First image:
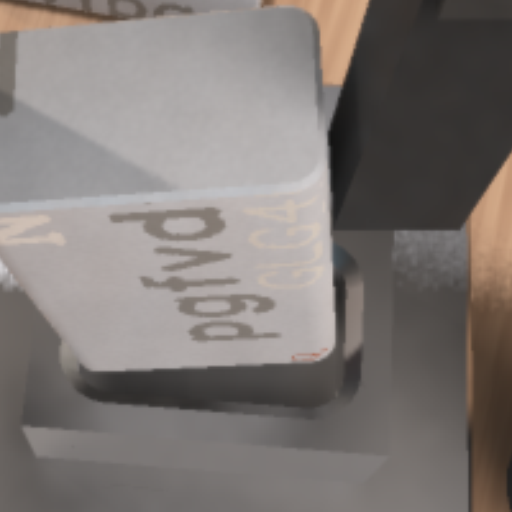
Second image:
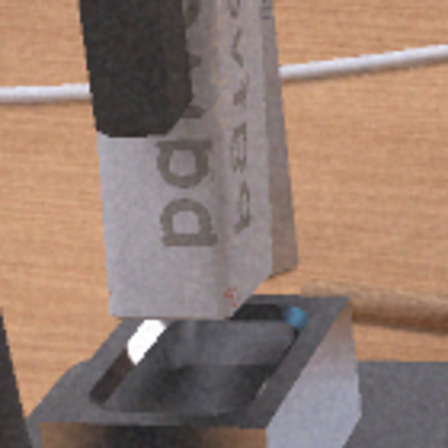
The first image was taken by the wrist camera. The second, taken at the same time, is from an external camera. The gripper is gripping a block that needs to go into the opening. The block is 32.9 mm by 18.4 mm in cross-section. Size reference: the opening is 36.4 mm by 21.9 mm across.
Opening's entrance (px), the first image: (213, 318)
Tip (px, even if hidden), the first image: (203, 299)
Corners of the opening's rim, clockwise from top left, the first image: (88, 233), (349, 253), (345, 407), (71, 385)
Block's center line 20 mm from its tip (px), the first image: (181, 238)
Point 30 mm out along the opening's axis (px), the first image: (226, 233)
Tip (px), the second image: (193, 295)
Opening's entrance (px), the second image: (201, 356)
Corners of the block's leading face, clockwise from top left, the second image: (110, 319), (163, 272), (272, 272), (227, 320)
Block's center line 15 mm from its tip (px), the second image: (188, 194)
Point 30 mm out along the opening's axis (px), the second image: (177, 163)
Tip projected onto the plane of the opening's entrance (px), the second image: (200, 351)
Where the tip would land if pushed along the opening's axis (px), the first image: (200, 321)

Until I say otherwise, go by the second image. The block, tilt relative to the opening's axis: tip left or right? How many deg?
3.5° left

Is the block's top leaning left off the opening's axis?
No

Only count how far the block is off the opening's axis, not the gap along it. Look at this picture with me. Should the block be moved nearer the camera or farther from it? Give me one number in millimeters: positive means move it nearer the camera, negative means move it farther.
+1.7 mm

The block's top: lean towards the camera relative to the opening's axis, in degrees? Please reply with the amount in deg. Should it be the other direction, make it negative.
-8.9

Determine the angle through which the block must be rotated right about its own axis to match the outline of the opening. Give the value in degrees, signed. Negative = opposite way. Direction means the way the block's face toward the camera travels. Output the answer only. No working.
-4.7

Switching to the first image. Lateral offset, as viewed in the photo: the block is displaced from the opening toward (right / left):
Left
